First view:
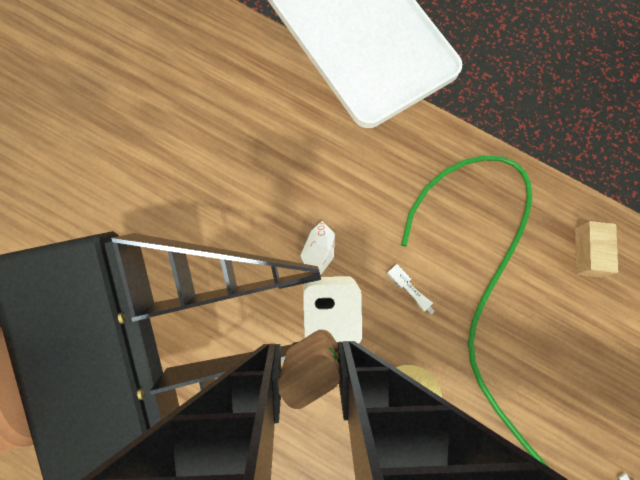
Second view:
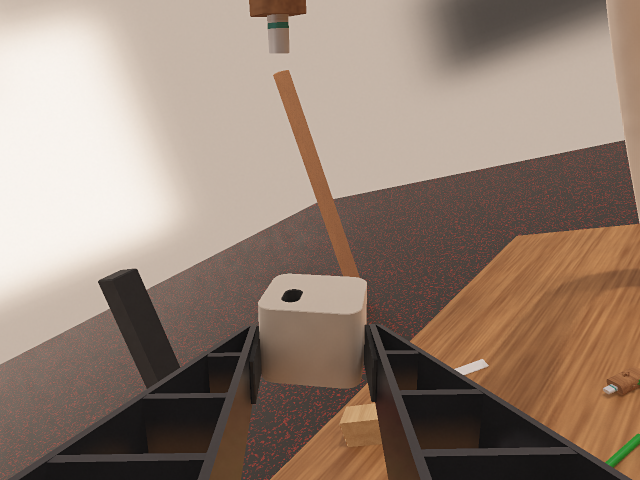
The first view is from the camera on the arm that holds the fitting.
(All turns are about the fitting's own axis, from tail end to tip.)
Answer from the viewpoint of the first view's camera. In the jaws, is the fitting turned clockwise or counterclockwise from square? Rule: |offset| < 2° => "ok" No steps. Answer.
Counterclockwise

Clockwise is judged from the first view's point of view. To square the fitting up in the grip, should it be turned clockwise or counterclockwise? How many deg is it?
Clockwise, 31°

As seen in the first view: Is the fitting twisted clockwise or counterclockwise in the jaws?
Counterclockwise

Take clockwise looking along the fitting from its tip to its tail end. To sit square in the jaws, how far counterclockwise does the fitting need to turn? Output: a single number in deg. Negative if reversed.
31

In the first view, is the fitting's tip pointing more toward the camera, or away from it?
Away
